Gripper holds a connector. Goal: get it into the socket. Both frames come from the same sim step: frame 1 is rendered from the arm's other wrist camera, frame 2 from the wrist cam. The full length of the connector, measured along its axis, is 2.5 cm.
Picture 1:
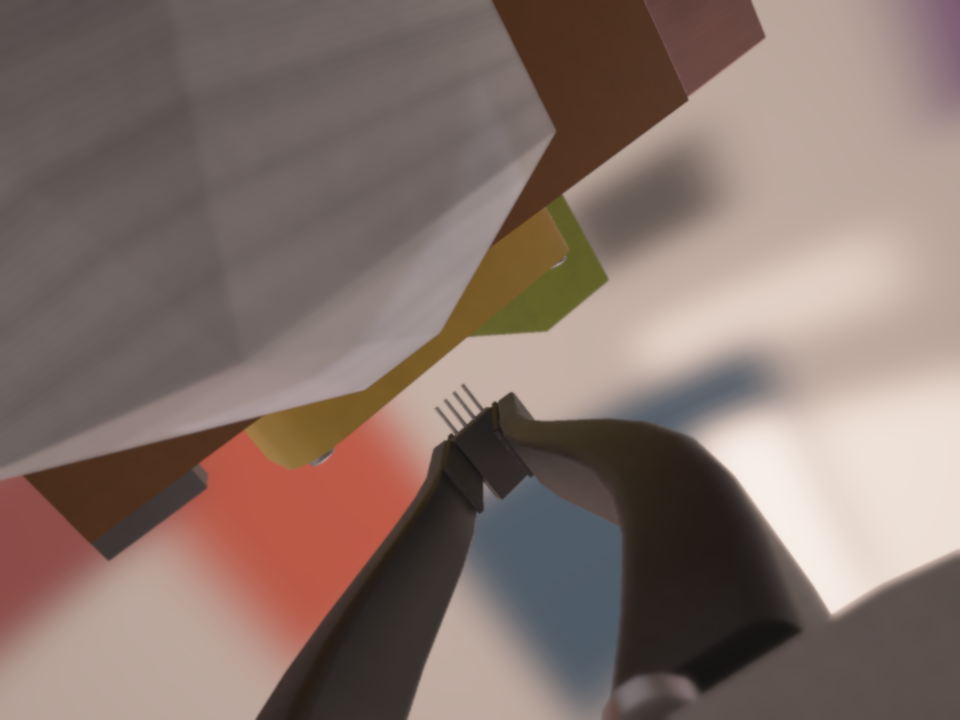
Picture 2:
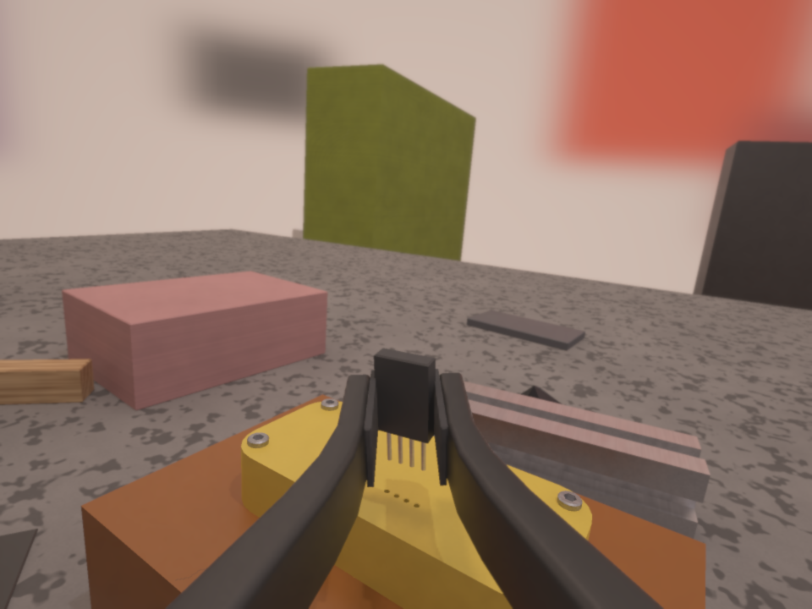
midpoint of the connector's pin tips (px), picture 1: (449, 395)
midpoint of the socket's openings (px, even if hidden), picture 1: (425, 356)
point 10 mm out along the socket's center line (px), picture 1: (451, 393)
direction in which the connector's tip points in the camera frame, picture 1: [-0.61, -0.78, -0.15]
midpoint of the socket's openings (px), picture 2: (401, 497)
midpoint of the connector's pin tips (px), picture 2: (406, 463)
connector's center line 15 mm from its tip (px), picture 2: (405, 400)
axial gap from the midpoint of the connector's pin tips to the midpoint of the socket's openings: 9.6 mm
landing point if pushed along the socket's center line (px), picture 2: (402, 504)
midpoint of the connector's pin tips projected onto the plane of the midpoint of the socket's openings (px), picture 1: (424, 359)

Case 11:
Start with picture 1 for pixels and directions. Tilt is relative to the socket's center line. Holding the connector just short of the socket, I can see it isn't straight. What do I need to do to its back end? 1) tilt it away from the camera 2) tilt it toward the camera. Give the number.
1

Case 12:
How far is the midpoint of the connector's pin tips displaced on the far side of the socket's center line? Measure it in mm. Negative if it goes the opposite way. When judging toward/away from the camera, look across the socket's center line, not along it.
-2.1

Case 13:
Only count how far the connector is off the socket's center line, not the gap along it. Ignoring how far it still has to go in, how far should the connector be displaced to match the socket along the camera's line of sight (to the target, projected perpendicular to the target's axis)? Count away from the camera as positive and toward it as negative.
+2.1 mm

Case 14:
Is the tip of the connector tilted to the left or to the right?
The tip is tilted to the left.

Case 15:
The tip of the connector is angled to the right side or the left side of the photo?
It is angled to the left side.

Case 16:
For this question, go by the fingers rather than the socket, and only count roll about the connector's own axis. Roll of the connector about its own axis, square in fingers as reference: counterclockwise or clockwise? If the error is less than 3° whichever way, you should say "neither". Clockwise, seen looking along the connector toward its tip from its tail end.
clockwise

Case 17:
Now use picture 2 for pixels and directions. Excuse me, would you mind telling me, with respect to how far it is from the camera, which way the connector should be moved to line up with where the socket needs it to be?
Farther from the camera

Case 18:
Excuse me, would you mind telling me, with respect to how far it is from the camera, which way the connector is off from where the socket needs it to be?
Too near the camera
